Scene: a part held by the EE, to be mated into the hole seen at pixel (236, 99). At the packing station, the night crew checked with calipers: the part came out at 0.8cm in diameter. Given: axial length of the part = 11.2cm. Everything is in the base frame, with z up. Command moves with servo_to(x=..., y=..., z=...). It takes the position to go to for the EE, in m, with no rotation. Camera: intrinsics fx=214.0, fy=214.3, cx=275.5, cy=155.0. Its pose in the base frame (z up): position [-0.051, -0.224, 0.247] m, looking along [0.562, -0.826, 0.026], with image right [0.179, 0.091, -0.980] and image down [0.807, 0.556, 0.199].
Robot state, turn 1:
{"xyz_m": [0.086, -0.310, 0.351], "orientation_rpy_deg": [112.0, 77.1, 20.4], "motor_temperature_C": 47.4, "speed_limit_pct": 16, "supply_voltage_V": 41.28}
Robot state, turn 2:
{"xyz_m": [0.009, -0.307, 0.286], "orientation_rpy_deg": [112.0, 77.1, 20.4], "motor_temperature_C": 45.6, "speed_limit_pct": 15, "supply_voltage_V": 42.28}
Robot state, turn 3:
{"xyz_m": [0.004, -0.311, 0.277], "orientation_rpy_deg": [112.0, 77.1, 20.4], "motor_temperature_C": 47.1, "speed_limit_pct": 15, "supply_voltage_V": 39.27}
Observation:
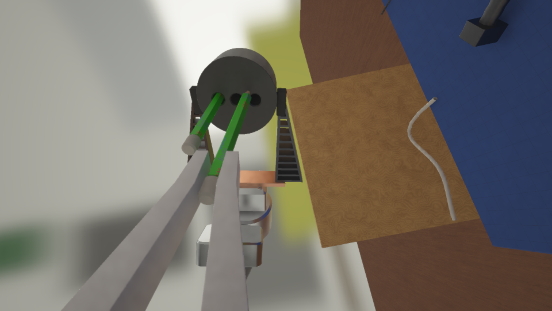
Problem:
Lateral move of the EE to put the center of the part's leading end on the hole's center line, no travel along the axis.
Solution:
servo_to(x=0.010, y=-0.312, z=0.289)
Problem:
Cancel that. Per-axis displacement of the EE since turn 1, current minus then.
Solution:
[-0.082, -0.001, -0.074]
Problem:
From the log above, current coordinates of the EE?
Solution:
[0.004, -0.311, 0.277]
